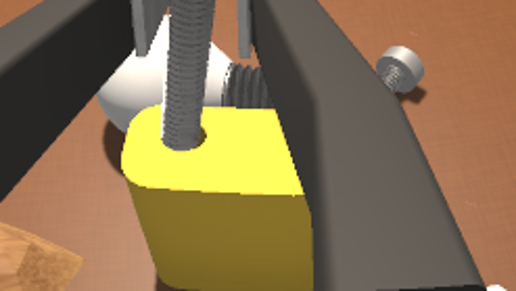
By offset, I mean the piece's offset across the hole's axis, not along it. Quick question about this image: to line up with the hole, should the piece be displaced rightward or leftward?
It should be displaced rightward.

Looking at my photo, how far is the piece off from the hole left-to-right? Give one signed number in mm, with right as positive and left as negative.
-3 mm

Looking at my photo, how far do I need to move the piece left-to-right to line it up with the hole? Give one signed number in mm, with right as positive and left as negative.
+3 mm

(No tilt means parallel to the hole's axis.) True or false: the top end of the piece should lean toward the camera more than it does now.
True

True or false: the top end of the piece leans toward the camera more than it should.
False

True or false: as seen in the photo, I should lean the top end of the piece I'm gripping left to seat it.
True

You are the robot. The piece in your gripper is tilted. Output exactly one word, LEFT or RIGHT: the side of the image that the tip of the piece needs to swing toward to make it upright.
RIGHT

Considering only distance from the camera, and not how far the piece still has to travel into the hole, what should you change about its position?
Move it farther from the camera
